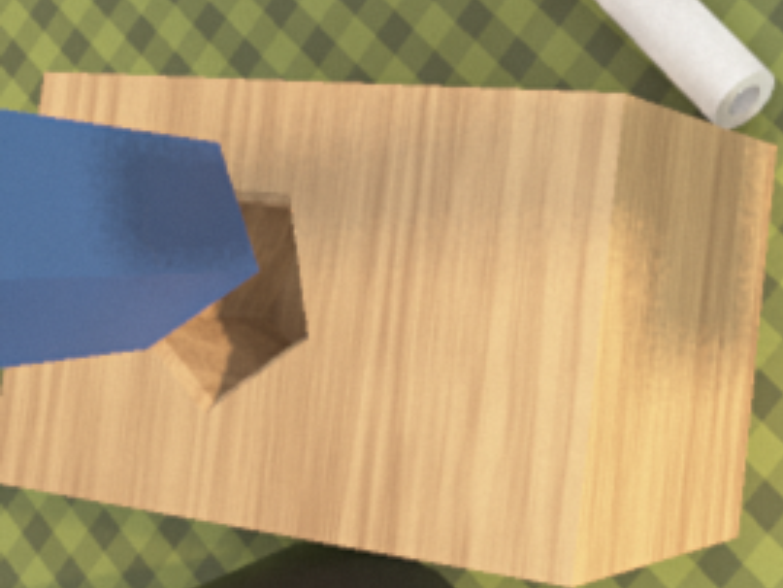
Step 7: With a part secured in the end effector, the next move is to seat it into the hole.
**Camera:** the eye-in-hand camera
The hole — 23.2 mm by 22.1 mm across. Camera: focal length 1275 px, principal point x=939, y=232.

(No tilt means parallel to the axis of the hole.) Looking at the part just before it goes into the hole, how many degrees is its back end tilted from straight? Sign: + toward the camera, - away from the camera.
+19.3°

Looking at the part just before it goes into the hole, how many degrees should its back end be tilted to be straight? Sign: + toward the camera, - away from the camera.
-19.3°

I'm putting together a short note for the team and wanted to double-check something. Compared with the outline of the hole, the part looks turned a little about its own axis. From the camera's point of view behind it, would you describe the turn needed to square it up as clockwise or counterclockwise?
Clockwise

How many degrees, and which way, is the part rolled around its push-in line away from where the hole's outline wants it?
4.2° counterclockwise.

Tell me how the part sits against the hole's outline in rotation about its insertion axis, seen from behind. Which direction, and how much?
Counterclockwise, 4.2 degrees

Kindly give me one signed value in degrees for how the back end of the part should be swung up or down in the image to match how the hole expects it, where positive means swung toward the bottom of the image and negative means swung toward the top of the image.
-3.0°

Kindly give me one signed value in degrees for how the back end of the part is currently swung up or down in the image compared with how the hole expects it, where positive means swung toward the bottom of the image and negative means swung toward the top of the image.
+3.0°

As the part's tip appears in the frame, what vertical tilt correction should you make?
Tip tilted down

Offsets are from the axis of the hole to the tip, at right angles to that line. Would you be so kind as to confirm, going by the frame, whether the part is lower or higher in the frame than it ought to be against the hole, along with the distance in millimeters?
Higher, 5.1 mm

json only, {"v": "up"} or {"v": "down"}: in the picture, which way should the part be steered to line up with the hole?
{"v": "down"}

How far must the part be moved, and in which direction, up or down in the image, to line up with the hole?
5.1 mm down

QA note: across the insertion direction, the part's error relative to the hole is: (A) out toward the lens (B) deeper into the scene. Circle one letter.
A

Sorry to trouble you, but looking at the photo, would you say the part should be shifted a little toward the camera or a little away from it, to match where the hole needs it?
away

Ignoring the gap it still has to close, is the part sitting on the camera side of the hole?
Yes
